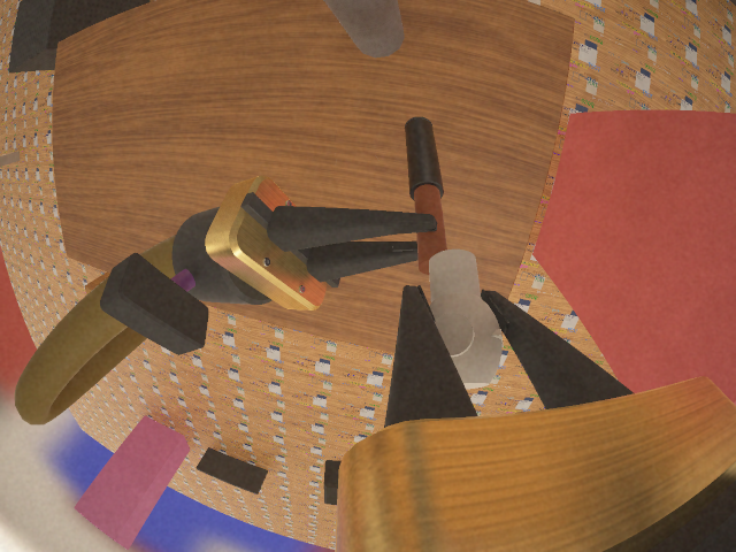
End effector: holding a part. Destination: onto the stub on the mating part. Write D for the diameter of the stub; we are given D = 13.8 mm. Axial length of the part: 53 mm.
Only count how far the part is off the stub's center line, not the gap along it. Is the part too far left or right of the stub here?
right
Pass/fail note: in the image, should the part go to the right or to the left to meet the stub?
To the left
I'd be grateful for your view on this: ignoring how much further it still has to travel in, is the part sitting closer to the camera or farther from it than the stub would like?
closer
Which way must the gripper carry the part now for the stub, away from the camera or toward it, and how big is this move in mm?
Away from the camera, 6.4 mm.
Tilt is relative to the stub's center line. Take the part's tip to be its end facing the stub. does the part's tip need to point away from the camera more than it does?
yes
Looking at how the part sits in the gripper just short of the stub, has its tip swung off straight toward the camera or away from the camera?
Its tip has swung 3° toward the camera.
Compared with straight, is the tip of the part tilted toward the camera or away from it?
The tip is tilted 3° toward the camera.
